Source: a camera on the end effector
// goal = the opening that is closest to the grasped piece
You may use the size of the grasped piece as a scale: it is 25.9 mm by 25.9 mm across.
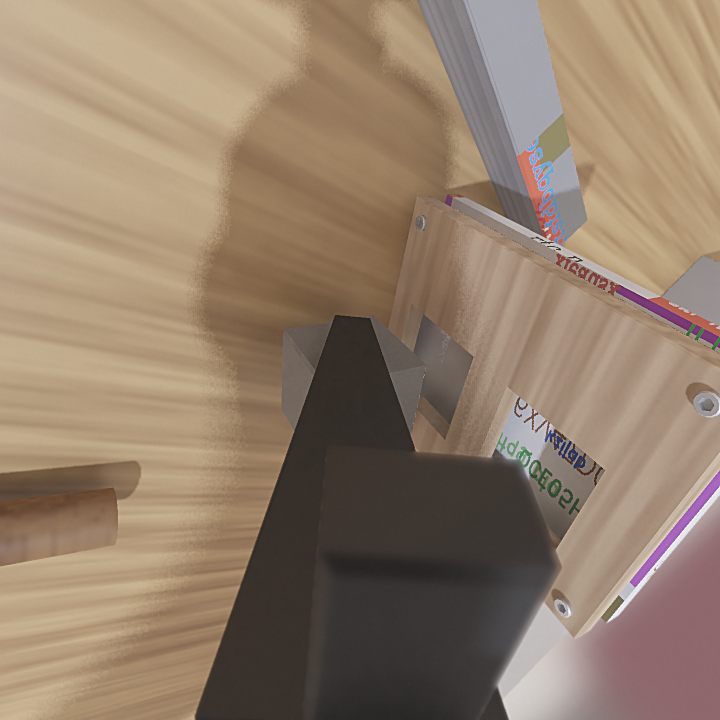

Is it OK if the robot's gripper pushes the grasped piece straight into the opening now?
No. Swing the grasped piece's tail end 2° toward the viewer, pivoting on its leading end. Roll it 2° clockwise, as seen from its tail end. Shift the grasped piece 3.0 mm away from the viewer. Then push it straight in.

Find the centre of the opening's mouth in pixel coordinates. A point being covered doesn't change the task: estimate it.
(427, 370)

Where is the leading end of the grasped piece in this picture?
(393, 378)

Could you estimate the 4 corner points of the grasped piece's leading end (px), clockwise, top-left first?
(377, 318), (426, 365), (410, 440), (367, 389)

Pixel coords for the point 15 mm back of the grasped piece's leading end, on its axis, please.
(344, 389)

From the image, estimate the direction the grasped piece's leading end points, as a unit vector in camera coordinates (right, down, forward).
[0.88, -0.18, 0.44]

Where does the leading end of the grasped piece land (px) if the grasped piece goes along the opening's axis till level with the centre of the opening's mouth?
(434, 370)

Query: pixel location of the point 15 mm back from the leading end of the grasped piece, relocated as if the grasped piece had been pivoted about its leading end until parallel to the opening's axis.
(345, 388)
